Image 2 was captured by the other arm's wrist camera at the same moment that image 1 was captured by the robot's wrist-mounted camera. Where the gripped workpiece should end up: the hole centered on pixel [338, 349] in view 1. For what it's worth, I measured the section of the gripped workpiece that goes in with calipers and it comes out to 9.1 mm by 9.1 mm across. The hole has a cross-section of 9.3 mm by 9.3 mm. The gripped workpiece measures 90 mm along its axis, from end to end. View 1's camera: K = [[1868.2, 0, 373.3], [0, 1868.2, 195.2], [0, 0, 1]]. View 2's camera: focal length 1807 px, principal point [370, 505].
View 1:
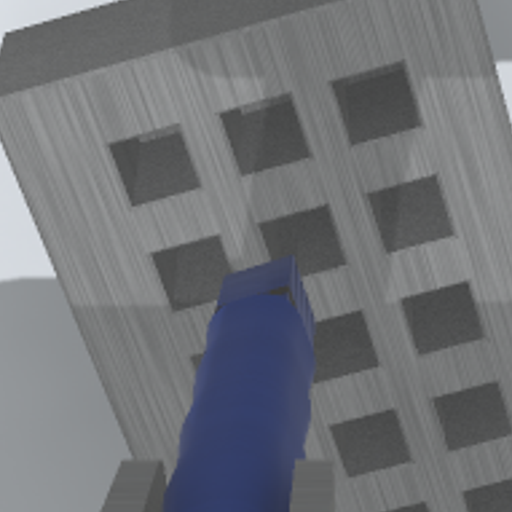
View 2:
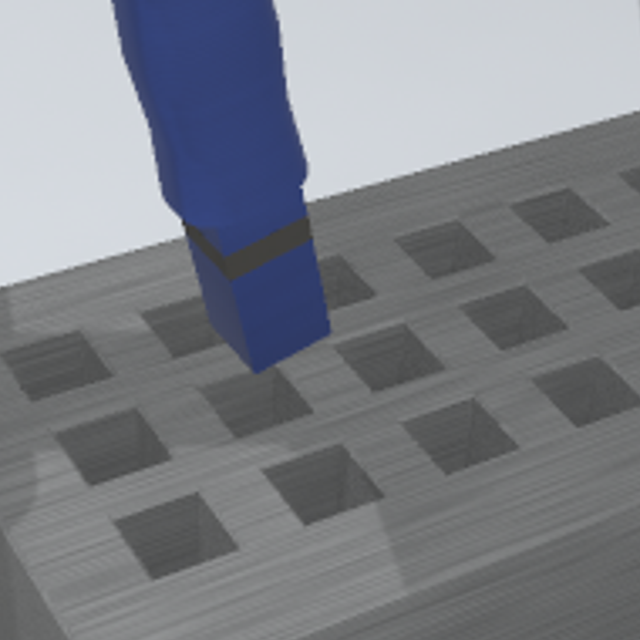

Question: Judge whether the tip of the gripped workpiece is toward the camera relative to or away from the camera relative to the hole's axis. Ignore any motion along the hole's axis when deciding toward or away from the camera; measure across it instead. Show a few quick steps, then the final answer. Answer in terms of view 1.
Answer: View 1: leading end at [270, 296], hole at [338, 349]
View 2: leading end at [271, 331], hole at [389, 353]
Let g be the gap along the axis, d the offset away from view 1's camera, and s the offset to the right in view 1
s ≈ -8.5 mm
In view 1 it looks -7.2 mm out along the axis: 0.53 g + 0.85 d + 0.03 s = -7.2
In view 2 it looks 1.2 mm out along the axis: 0.78 g + 0.21 d + 0.58 s = 1.2
Solving: g = 12.1 mm, d = -15.7 mm
Answer: toward
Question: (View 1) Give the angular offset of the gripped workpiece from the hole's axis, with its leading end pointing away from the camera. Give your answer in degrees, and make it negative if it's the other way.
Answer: 12
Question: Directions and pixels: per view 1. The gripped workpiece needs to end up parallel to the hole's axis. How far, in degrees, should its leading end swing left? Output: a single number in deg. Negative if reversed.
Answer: 3
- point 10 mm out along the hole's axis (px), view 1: [341, 389]
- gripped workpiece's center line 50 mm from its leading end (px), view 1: [243, 453]
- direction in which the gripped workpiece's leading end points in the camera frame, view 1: [0.00, -0.26, 0.97]
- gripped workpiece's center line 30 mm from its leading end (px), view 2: [212, 88]
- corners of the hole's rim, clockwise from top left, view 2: [332, 341], [403, 319], [447, 365], [374, 389]
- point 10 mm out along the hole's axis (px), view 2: [395, 280]
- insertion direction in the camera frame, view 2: [-0.06, 0.73, 0.68]
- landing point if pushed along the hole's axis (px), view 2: [269, 422]
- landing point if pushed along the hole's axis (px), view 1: [269, 250]
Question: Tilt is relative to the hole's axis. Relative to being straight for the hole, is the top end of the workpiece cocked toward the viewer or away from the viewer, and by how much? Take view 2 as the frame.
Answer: Toward the viewer, 7°
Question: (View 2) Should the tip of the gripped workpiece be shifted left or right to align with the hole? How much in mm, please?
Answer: right, 12.6 mm
